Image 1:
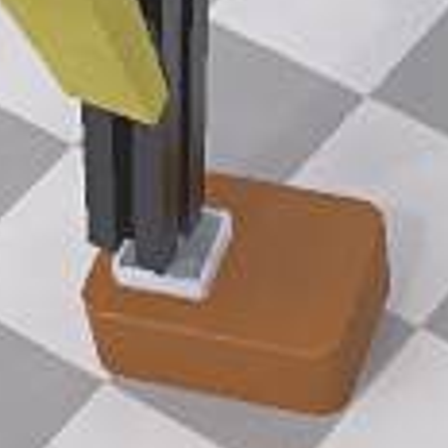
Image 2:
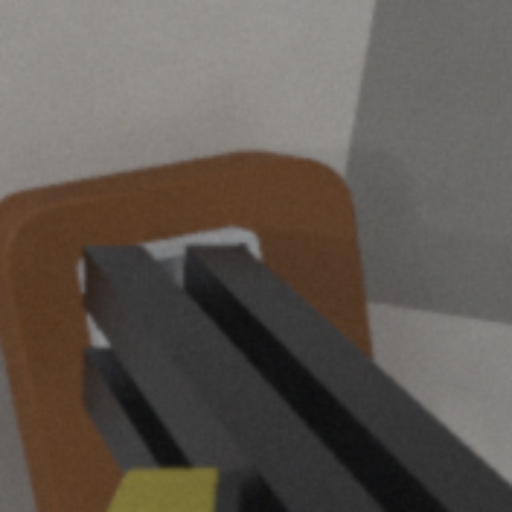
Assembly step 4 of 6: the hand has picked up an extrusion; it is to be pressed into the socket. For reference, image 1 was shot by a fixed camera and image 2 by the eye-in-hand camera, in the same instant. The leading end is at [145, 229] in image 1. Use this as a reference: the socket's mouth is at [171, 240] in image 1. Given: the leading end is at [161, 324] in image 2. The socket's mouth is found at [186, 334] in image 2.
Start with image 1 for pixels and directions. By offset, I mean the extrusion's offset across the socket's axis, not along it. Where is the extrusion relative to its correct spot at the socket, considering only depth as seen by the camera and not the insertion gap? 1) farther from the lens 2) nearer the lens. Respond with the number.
2

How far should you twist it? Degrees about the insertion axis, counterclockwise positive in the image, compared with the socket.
+9.9

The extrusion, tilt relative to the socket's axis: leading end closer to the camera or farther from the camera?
Farther

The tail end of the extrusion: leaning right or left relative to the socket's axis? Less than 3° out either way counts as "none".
Right

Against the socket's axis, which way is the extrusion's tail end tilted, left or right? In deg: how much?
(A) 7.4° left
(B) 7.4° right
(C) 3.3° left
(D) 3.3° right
B

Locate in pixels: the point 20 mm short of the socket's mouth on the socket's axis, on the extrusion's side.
[159, 185]

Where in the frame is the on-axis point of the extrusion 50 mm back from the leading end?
[144, 91]

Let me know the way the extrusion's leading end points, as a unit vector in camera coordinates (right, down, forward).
[-0.10, 0.49, 0.87]

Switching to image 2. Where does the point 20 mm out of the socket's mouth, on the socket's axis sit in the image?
[226, 360]

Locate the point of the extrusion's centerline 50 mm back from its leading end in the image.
[285, 477]

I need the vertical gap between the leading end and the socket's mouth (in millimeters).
8.5 mm

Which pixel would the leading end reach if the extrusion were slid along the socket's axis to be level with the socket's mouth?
[146, 314]

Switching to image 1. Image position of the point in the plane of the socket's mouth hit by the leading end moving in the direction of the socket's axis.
[151, 252]

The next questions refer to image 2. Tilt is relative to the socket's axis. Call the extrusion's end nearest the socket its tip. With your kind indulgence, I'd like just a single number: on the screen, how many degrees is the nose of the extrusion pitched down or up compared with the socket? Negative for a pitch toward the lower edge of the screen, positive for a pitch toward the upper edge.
+8.7°

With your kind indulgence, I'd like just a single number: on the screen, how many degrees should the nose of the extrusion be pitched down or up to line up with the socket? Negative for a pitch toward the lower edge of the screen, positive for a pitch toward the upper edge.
-8.7°
